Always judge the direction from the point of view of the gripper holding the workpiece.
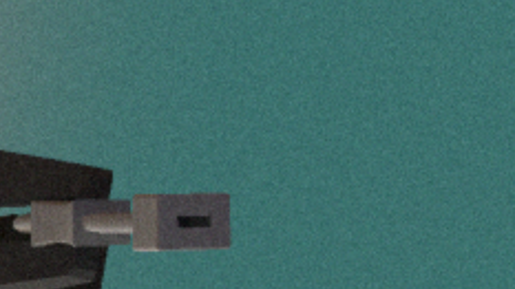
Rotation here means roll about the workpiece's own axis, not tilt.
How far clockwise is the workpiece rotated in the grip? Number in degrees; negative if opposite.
11.2
